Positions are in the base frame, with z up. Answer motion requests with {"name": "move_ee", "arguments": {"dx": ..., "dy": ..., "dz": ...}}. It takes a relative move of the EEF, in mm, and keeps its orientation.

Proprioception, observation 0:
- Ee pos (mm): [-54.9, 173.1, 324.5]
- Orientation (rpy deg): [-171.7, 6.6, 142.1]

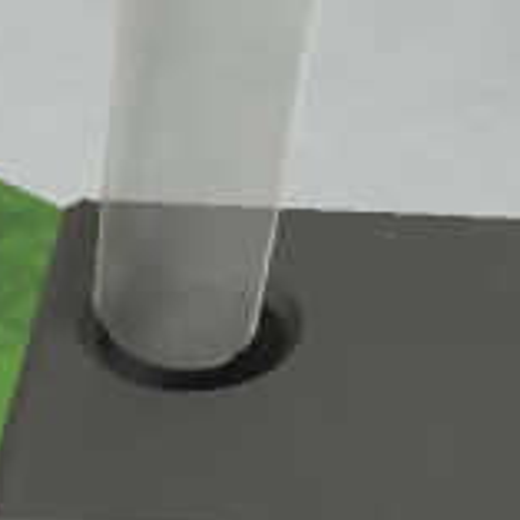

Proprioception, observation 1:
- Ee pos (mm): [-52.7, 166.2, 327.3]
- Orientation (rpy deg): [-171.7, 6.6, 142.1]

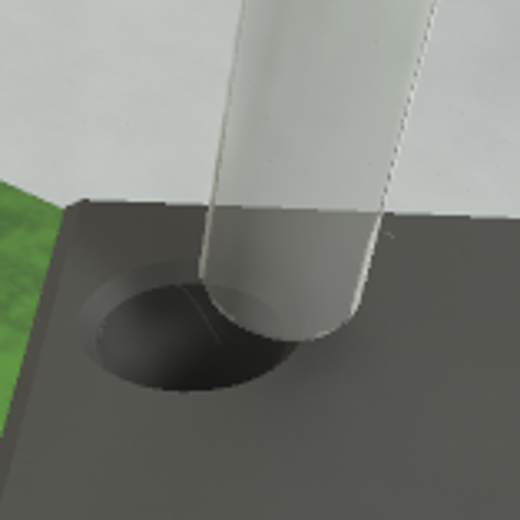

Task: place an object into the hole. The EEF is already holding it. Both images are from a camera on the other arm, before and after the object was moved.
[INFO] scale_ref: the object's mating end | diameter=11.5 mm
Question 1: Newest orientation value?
[-171.7, 6.6, 142.1]
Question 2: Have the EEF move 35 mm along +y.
{"name": "move_ee", "arguments": {"dx": 0.0, "dy": 35.0, "dz": 0.0}}
